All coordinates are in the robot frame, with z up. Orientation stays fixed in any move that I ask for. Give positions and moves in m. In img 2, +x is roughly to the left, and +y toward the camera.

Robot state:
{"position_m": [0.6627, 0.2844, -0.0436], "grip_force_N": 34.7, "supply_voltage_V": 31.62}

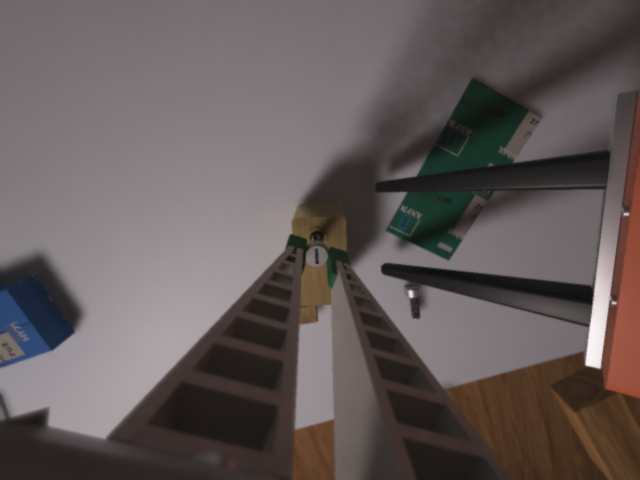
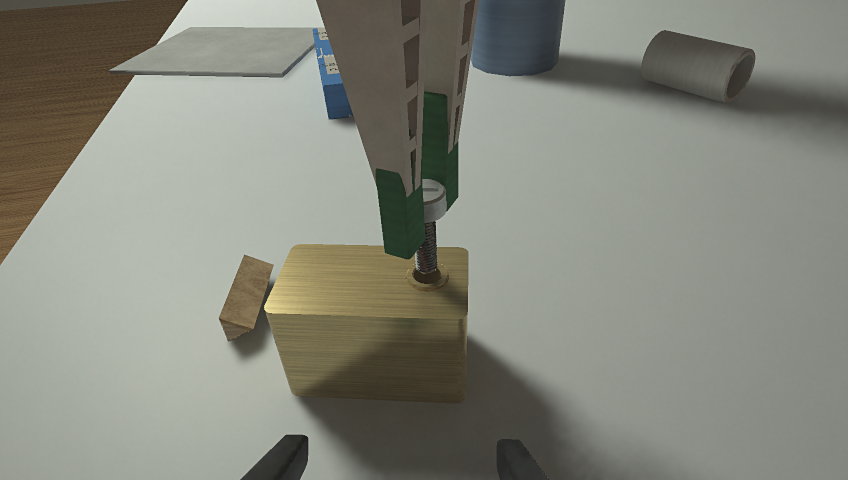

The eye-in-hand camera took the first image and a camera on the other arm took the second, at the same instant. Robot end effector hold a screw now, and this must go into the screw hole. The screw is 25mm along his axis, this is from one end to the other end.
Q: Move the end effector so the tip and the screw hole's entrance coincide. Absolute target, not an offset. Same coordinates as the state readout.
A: [0.6625, 0.2847, -0.0458]
